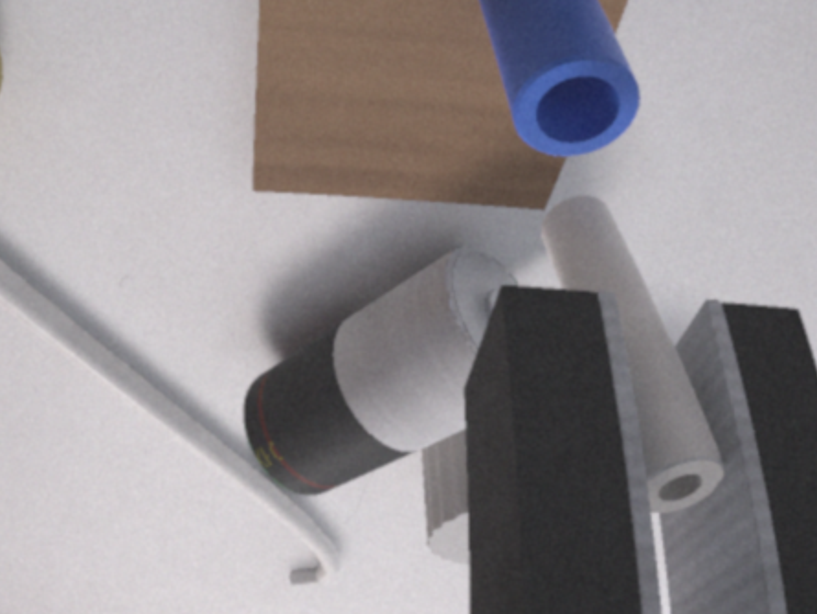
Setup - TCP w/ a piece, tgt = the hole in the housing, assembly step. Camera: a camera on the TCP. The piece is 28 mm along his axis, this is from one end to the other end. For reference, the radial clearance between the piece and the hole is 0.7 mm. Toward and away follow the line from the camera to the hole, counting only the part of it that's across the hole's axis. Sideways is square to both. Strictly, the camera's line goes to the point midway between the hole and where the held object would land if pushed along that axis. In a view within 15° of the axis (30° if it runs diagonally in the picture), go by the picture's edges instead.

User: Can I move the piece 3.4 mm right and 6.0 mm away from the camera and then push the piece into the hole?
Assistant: Not yet. That move goes the wrong way. Tilt the piece's rear end 6° left and 8° away from the camera, pivoting on its tip. Move the piece 3.4 mm right and 6.0 mm toward the camera. Then push it straight in.
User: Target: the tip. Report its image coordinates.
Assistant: (576, 225)
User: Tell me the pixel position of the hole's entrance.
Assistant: (578, 110)
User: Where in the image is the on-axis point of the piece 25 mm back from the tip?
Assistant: (666, 448)
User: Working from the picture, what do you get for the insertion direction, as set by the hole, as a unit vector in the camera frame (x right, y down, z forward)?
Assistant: [0.01, -0.81, 0.59]
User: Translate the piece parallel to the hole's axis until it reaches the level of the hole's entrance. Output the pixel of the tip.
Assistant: (559, 163)
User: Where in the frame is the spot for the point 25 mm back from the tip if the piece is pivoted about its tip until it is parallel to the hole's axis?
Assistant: (635, 478)
